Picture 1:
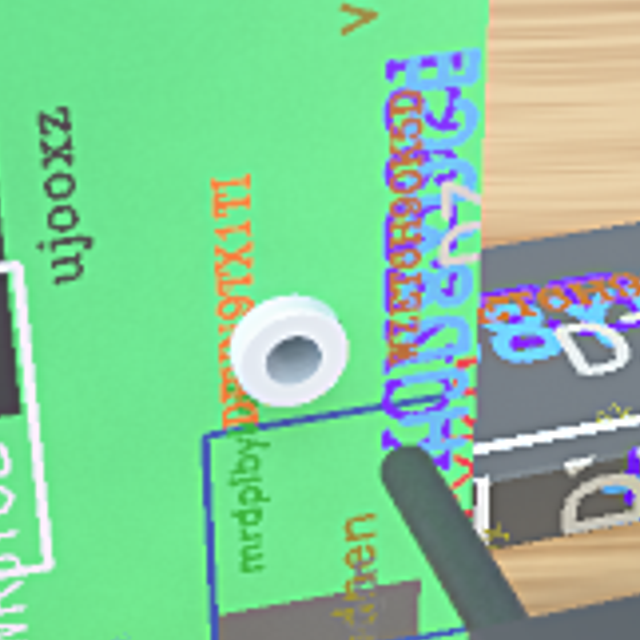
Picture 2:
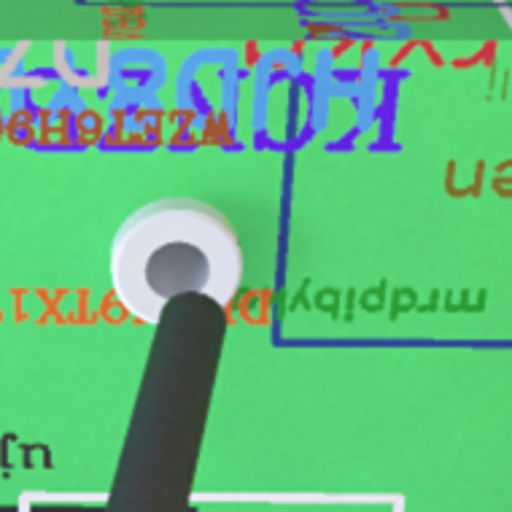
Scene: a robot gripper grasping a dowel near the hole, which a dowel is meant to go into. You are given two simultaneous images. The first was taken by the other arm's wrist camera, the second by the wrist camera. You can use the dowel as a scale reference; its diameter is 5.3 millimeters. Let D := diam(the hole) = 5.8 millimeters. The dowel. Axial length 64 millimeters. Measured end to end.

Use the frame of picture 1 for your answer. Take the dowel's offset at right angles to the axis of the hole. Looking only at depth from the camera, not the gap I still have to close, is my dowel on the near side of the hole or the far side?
It's on the far side.

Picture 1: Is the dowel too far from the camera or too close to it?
Too far from the camera, by 2.0 mm.

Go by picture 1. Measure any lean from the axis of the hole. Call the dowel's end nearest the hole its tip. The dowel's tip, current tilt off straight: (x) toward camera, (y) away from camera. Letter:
y

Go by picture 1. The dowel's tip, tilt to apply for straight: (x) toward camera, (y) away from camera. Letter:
x

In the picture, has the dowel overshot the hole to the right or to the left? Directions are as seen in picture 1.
It has overshot to the right.

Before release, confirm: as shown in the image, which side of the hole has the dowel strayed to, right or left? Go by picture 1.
Right

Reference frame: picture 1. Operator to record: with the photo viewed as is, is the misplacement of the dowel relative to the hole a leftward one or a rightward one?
Rightward
